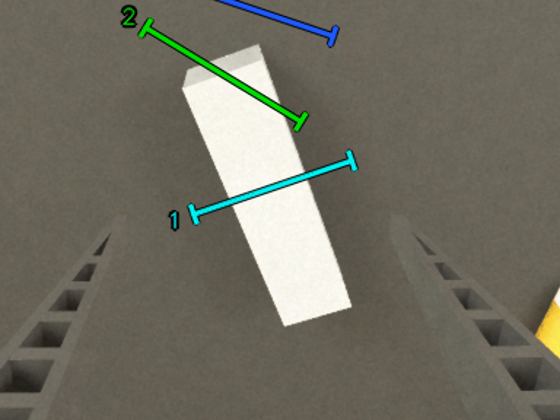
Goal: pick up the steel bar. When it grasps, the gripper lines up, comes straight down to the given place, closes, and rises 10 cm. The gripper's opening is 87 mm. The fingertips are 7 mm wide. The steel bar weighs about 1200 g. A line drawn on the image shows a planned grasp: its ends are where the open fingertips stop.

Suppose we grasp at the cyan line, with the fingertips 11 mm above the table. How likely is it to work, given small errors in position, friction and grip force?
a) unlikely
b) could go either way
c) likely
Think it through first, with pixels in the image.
Open fingertips: (193, 214) and (351, 160)
Way in: clear.
The fingers overlap it by 19 mm from their tips.
Width at the pads: 36 mm
Once gripped, the pads press on it head-on.
Weight: about 1200 g
Center of mass: (272, 191), 0 mm horizontally from the middle of where it's gripped
The pads can hold that.
Answer: c
